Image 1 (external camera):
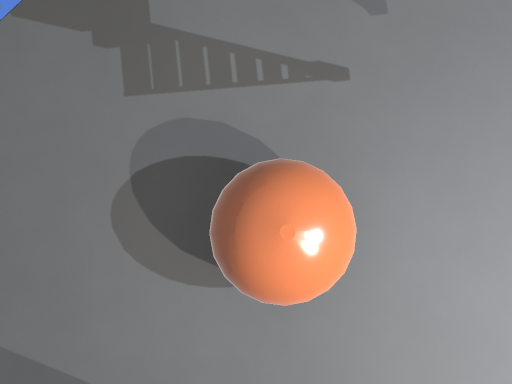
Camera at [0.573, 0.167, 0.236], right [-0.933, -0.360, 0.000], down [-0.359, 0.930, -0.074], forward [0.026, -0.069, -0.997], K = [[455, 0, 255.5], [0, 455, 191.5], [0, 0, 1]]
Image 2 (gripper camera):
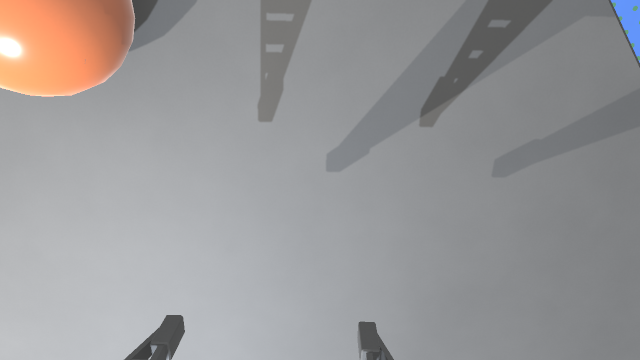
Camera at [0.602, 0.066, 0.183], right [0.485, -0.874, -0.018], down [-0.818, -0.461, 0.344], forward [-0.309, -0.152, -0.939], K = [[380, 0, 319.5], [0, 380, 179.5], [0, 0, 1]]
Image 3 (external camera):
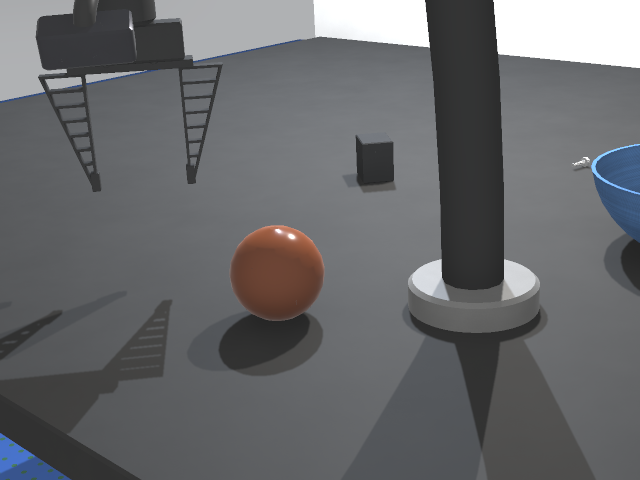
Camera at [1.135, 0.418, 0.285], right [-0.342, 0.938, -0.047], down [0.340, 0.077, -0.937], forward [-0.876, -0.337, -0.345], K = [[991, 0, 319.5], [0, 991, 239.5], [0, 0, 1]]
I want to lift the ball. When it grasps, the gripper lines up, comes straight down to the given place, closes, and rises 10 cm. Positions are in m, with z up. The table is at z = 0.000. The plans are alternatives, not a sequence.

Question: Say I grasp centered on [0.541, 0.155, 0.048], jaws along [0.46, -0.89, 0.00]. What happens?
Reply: It slips out as the fingers close.

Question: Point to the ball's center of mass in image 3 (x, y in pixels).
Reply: [277, 273]

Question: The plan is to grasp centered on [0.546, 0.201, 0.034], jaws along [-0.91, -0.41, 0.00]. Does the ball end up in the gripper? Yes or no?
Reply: No
